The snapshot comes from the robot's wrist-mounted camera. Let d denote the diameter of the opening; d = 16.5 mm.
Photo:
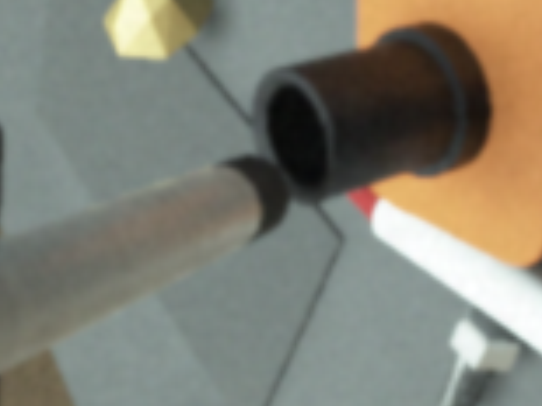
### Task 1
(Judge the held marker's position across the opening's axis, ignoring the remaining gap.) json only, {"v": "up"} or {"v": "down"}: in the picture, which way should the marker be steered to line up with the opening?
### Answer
{"v": "up"}
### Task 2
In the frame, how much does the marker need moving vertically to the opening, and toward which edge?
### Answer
6.6 mm, toward the top edge
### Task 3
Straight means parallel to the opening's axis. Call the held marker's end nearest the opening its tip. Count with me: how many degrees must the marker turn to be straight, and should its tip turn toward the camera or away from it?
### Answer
35 degrees, toward the camera.
